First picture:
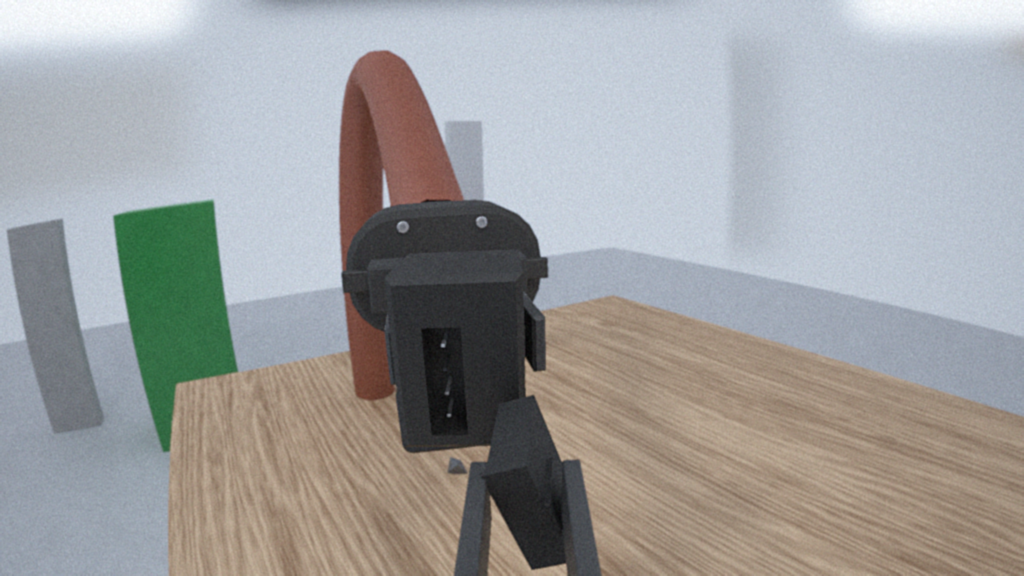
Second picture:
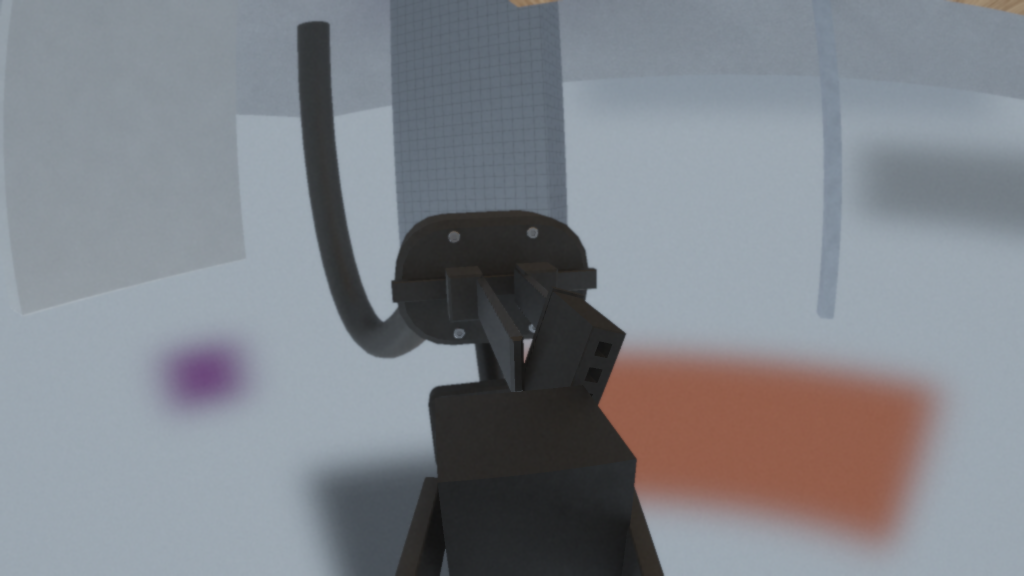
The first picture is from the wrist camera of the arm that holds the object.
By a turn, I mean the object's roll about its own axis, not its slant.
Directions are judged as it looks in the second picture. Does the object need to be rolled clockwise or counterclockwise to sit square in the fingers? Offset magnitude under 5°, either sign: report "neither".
Counterclockwise
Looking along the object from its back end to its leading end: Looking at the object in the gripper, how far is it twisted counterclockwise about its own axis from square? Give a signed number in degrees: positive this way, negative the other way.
18.9
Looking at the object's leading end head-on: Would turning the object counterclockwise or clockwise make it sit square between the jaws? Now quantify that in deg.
Counterclockwise, 18.9°
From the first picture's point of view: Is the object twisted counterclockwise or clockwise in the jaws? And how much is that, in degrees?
Counterclockwise, 18.9°
